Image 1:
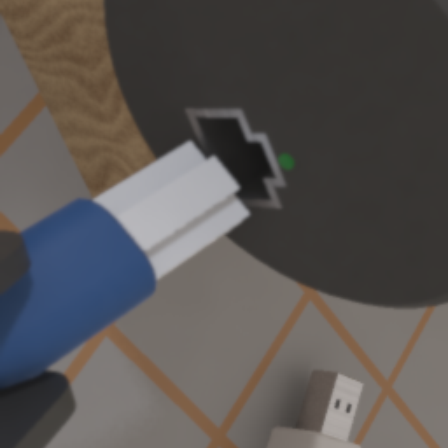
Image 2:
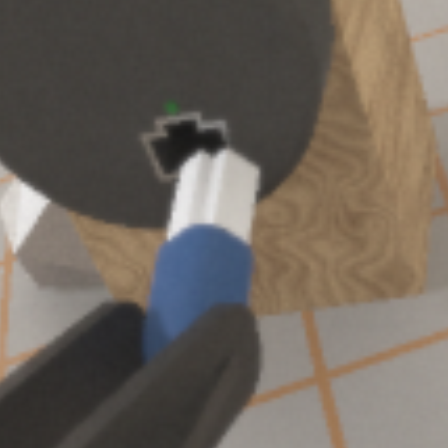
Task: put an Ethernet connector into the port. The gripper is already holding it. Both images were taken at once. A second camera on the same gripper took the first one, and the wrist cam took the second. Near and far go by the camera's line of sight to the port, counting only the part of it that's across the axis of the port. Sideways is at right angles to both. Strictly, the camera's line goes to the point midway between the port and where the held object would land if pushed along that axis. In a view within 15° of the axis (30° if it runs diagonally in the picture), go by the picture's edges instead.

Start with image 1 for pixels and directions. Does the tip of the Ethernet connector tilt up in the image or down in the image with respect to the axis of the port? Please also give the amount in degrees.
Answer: down, 4°
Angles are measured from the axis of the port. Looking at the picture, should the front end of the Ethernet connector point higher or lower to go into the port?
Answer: higher
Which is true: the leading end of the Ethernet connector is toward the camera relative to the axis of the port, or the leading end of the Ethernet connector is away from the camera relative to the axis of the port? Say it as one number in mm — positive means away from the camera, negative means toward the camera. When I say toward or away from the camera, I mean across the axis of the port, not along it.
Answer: 5.6
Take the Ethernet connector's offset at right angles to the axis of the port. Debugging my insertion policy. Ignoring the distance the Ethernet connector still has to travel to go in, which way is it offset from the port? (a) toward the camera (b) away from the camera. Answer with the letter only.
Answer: b
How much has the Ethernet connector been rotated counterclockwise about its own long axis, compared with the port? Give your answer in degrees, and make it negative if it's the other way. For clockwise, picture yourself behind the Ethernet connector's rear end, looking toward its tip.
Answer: 30
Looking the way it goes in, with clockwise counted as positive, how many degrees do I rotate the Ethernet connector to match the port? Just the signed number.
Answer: +30
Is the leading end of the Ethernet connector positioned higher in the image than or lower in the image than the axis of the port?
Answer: lower
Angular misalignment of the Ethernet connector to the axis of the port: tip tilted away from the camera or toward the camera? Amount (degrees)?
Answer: toward, 8°
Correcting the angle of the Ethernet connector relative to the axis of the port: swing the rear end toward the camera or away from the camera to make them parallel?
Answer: toward
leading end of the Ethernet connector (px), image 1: x=211, y=185
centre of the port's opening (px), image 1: x=234, y=158
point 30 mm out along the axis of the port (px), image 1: x=51, y=298
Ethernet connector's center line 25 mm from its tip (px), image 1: x=41, y=295
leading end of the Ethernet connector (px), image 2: x=219, y=175
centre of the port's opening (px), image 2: x=191, y=151
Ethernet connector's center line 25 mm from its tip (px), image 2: x=196, y=310
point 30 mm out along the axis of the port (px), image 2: x=145, y=292
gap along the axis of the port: 1.1 mm
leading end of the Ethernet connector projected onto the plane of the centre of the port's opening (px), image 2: x=221, y=170
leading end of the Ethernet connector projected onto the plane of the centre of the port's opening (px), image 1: x=217, y=181
